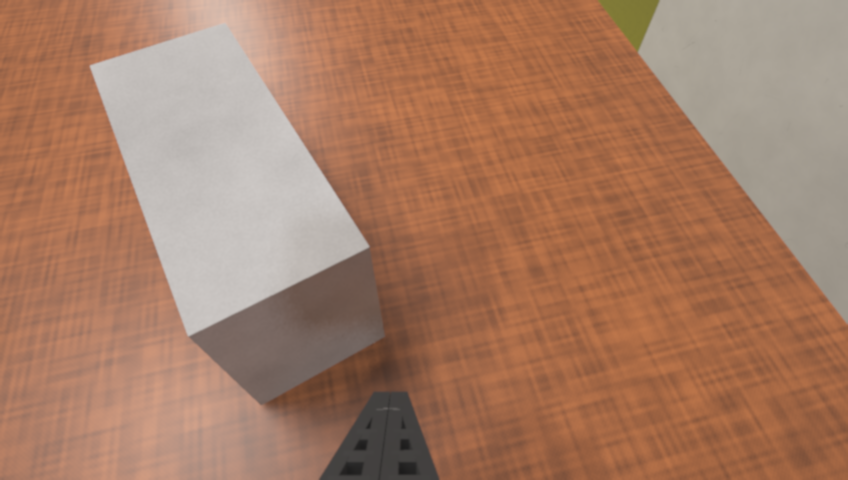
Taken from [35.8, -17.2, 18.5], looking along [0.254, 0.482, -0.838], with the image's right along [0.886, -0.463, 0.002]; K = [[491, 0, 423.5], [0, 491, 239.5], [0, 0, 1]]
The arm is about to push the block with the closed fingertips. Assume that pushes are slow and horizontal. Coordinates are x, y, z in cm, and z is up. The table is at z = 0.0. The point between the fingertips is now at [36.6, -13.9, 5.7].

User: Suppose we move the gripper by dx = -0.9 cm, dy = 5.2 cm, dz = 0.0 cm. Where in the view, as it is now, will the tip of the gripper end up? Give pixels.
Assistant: [289, 260]

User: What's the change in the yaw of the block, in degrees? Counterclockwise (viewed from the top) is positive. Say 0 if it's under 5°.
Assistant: 0
